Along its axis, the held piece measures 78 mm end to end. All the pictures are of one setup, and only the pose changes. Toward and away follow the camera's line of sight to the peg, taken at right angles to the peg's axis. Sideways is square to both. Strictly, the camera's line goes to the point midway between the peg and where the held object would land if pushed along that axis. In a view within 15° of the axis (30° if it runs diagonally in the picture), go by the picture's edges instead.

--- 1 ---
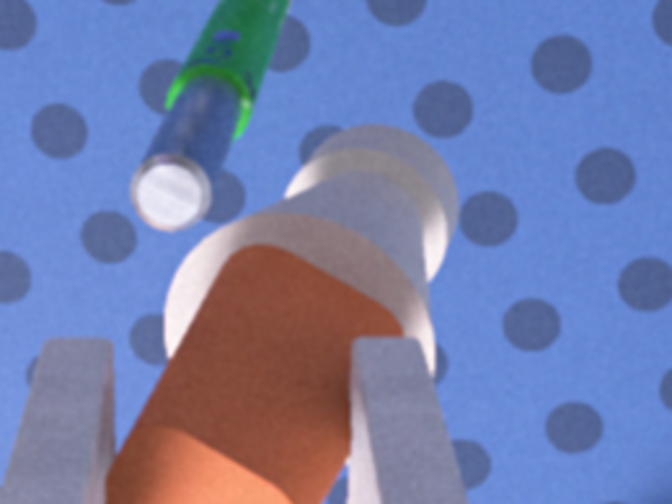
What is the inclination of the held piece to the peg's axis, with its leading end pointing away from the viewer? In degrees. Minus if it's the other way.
-4
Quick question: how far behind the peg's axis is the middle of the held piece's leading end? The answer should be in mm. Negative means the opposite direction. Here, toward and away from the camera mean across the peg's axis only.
-11.2
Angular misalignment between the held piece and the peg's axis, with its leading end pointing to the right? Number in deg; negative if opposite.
10

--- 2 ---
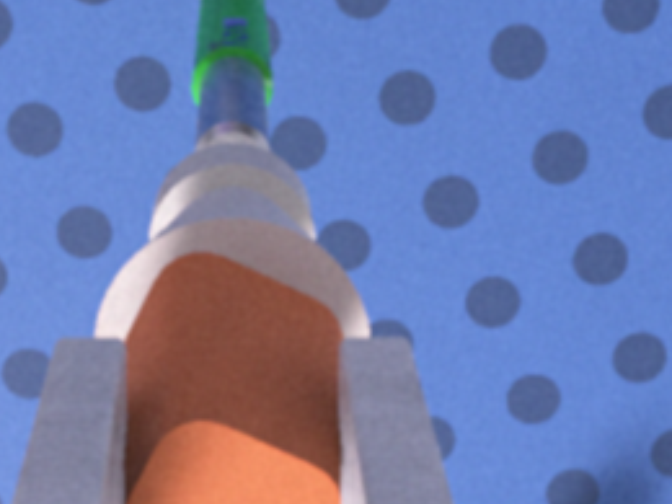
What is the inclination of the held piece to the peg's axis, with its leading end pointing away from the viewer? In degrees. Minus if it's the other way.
0
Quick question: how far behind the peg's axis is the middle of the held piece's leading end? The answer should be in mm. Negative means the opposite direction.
0.0
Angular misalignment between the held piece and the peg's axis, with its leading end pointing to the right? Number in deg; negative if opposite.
0

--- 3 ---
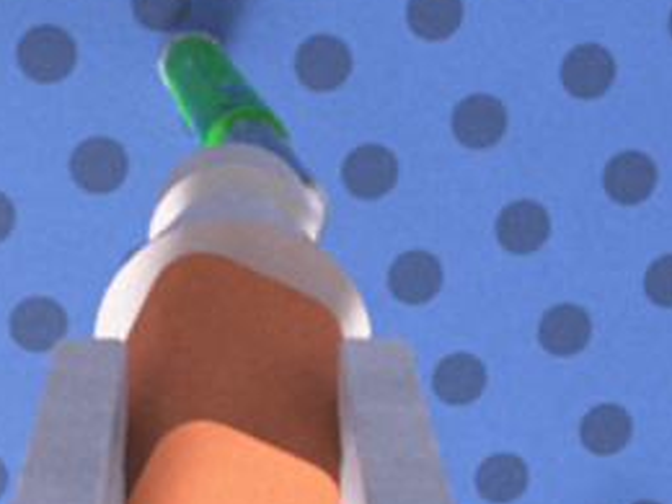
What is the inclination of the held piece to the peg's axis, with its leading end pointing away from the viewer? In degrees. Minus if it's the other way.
0
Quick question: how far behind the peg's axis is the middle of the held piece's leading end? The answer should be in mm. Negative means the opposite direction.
-7.3
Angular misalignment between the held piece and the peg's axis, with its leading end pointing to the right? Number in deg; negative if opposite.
8

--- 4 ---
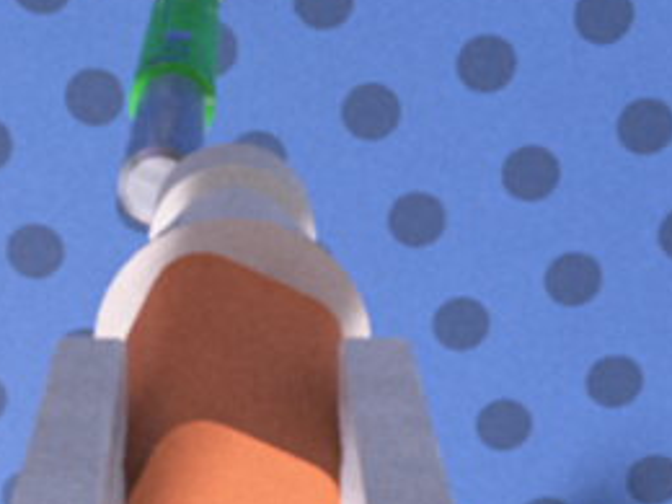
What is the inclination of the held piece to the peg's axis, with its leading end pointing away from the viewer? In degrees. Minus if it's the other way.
0
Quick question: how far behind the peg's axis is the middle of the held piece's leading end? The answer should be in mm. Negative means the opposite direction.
0.1
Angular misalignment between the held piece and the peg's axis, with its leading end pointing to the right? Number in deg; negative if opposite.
0

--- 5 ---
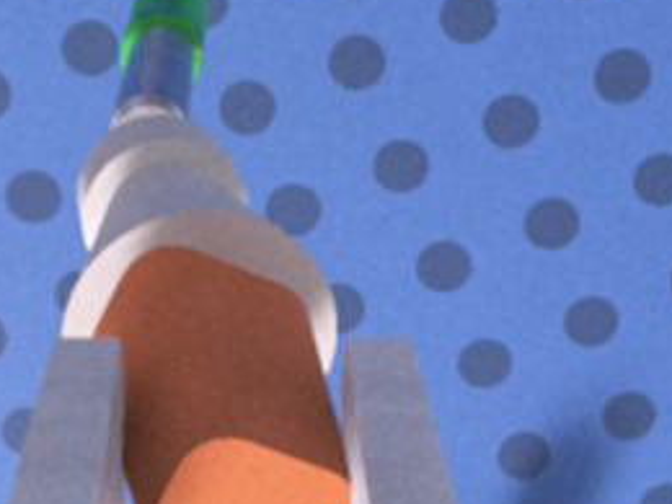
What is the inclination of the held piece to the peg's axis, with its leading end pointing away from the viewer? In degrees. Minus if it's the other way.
-1
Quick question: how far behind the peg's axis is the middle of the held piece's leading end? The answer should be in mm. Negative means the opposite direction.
-1.1
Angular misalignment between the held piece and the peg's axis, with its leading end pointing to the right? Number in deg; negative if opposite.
-9

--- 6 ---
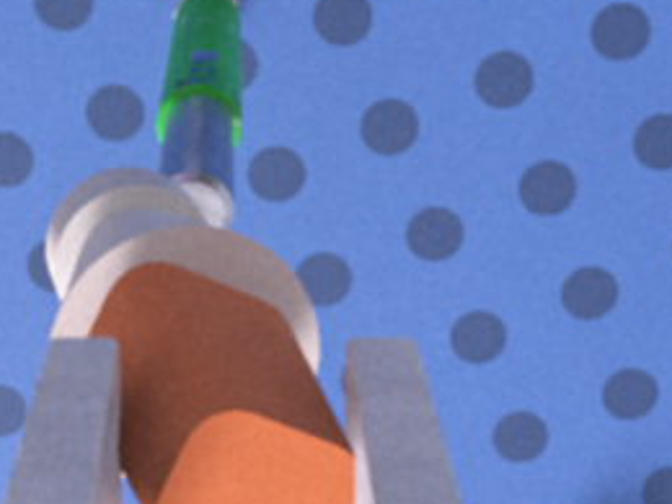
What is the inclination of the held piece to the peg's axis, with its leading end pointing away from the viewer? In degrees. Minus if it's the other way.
4
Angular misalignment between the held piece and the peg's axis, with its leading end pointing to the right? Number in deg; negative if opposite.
-12

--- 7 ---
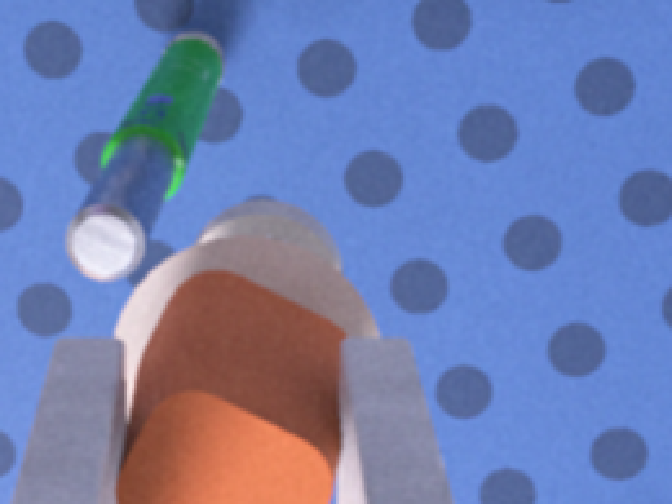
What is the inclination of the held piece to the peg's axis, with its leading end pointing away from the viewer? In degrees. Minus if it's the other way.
5
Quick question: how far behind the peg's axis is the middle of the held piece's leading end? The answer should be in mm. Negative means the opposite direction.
-7.5
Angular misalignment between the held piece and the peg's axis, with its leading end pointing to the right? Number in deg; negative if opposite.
1

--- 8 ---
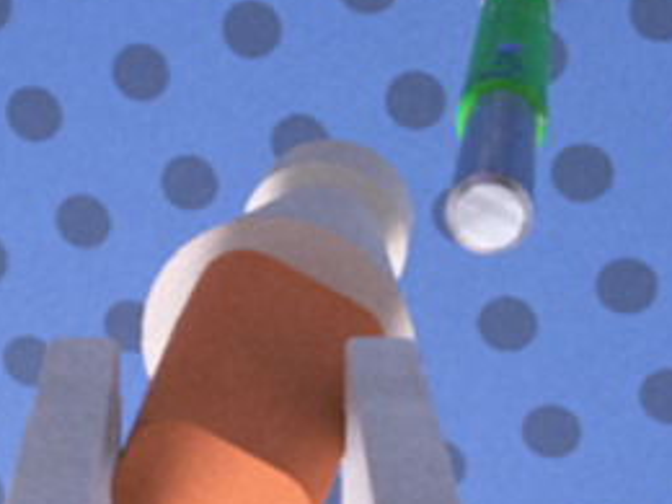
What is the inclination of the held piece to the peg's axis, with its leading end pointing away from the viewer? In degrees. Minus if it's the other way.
0
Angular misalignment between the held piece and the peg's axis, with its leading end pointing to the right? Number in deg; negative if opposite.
0
